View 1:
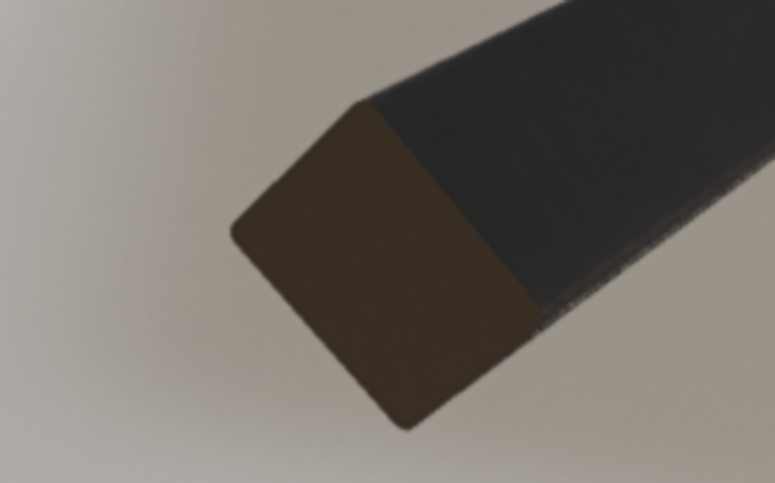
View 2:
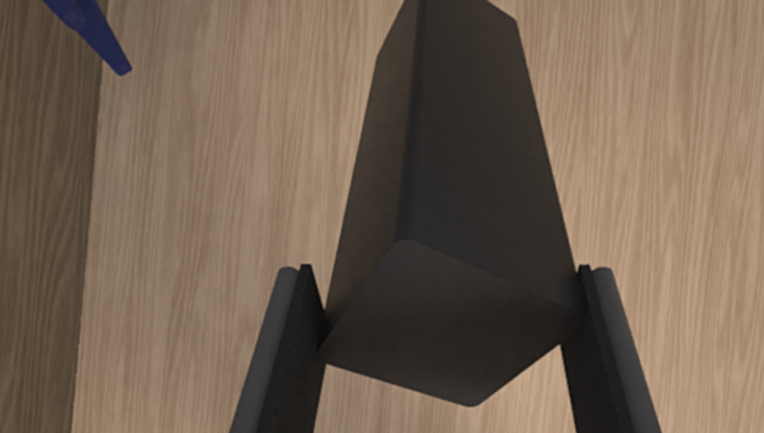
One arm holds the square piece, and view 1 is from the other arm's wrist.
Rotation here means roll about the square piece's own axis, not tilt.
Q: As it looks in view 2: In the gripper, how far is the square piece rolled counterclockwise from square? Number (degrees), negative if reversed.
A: -31
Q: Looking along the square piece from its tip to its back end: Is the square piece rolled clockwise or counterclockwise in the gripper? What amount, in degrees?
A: counterclockwise, 31 degrees
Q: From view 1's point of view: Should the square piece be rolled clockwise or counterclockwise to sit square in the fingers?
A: clockwise
